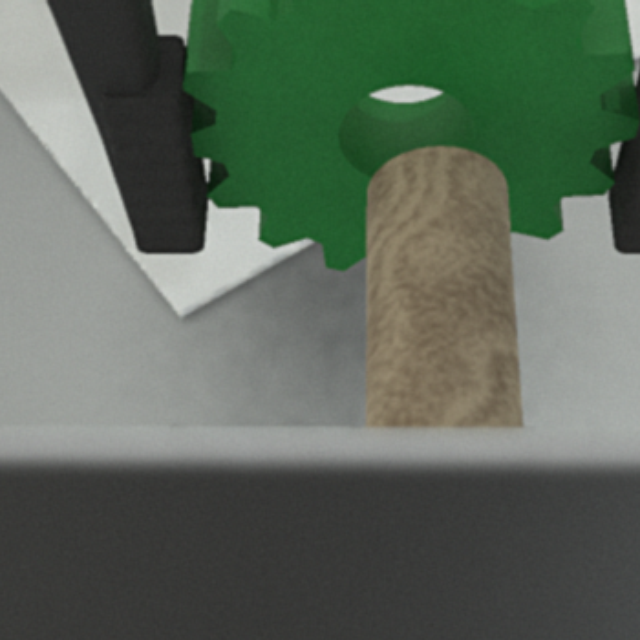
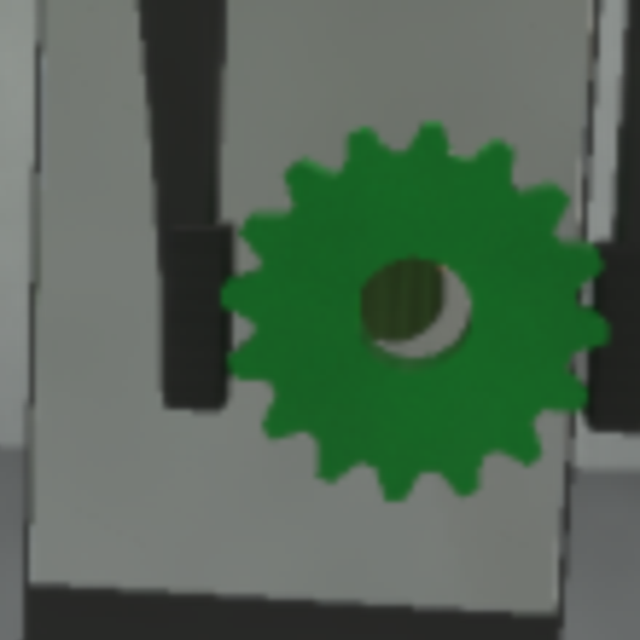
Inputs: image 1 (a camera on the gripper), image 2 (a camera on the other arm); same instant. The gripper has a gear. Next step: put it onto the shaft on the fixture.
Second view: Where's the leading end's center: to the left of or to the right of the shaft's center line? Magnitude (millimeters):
right, 2.8 mm
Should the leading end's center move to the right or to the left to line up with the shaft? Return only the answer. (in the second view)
left
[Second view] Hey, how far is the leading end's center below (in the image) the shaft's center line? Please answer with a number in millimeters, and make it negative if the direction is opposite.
0.5
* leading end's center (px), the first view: (407, 137)
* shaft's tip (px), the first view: (437, 195)
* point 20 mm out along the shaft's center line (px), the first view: (432, 48)
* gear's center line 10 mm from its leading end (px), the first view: (405, 65)
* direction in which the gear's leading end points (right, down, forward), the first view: [-0.02, 0.87, -0.50]
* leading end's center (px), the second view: (414, 302)
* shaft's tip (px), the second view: (393, 291)
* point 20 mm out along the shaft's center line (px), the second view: (389, 311)
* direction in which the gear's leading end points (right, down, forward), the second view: [0.06, -0.12, 0.99]
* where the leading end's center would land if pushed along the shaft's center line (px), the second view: (415, 295)
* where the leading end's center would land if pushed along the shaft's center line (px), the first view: (407, 198)
